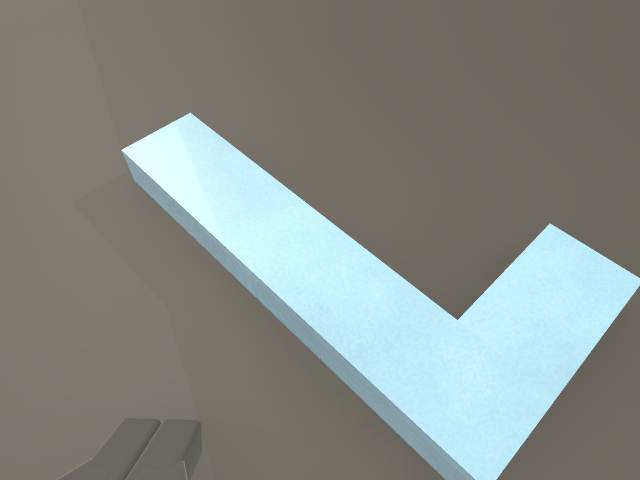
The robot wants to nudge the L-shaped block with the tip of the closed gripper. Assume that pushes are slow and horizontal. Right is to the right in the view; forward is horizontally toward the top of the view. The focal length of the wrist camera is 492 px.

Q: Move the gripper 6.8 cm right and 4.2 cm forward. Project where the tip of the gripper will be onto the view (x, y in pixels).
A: [437, 280]

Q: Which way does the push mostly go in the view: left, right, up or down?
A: right

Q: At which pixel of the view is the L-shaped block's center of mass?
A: [355, 276]

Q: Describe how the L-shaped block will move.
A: It slides, and turns counterclockwise by about 30° (seen from above).

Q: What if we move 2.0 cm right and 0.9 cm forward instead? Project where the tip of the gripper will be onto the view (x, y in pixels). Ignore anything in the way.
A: [253, 398]

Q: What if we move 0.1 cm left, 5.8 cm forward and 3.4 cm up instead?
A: [171, 147]
